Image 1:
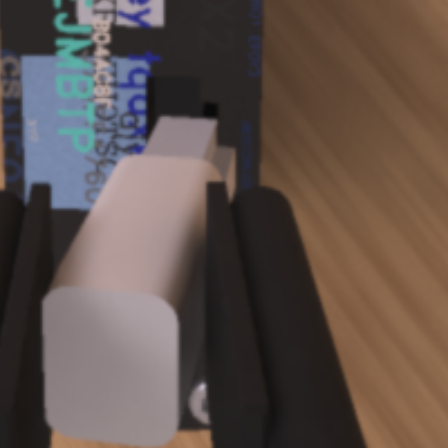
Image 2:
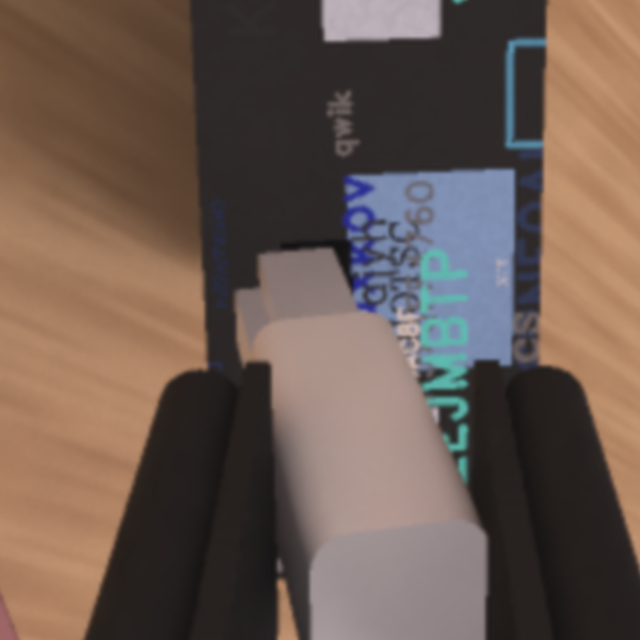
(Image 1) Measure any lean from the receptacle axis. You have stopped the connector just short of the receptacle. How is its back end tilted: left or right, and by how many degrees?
Left, 6°
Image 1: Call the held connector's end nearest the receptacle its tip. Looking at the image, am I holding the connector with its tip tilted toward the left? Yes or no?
No
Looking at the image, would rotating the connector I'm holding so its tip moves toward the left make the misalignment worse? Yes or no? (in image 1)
No
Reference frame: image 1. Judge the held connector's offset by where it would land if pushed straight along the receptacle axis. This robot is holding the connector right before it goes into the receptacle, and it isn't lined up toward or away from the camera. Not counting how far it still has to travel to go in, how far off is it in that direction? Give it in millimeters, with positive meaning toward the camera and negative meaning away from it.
-2.1 mm
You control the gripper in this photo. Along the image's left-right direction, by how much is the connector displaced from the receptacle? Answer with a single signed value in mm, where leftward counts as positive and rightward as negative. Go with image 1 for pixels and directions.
-2.6 mm
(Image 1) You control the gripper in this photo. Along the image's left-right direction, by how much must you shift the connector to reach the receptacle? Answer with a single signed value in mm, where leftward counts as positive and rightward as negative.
+2.6 mm
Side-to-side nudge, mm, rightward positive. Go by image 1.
-2.6 mm
